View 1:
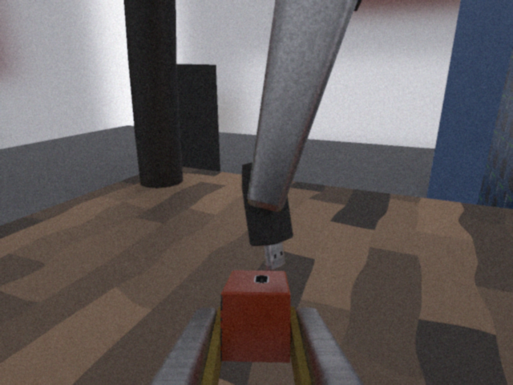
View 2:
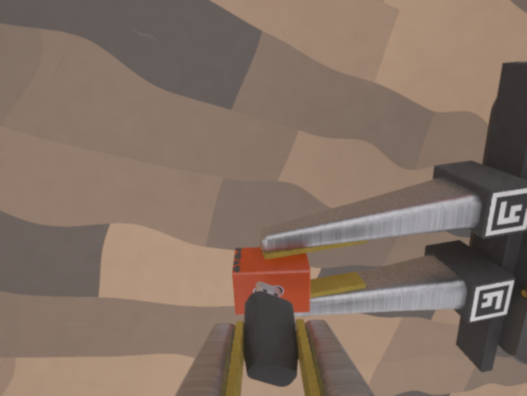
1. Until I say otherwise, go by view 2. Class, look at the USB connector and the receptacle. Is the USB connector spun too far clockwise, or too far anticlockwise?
clockwise

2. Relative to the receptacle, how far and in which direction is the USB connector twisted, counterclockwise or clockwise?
It's twisted 29° clockwise.

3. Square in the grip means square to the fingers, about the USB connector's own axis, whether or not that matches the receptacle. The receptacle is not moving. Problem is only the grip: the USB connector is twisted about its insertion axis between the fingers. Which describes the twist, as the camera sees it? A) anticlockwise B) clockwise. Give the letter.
B

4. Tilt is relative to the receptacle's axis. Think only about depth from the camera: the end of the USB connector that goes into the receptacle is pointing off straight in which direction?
Toward the camera

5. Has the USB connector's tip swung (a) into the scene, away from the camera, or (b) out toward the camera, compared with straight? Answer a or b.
b

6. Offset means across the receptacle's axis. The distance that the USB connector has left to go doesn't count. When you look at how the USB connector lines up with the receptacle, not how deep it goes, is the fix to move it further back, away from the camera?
Yes
